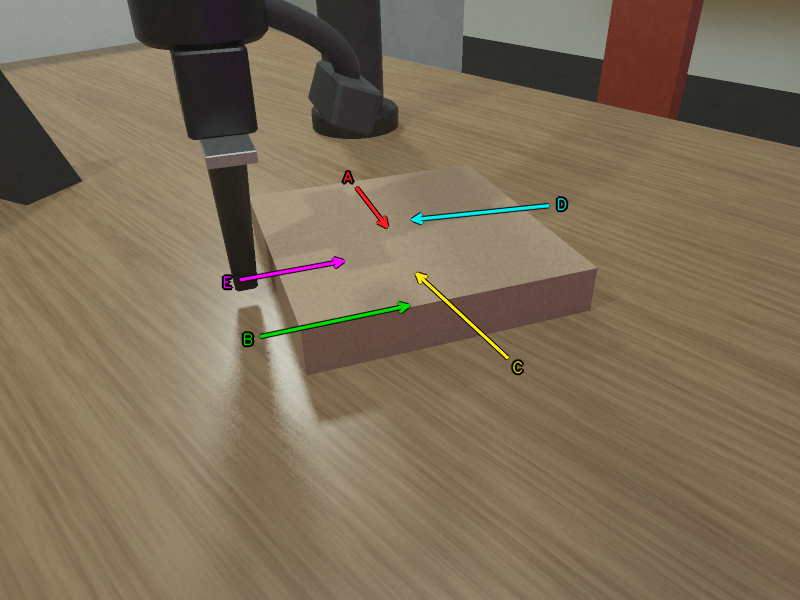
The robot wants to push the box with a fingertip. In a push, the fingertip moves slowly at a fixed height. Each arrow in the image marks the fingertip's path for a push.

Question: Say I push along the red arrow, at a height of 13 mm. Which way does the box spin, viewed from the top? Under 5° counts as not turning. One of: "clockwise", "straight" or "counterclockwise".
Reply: straight
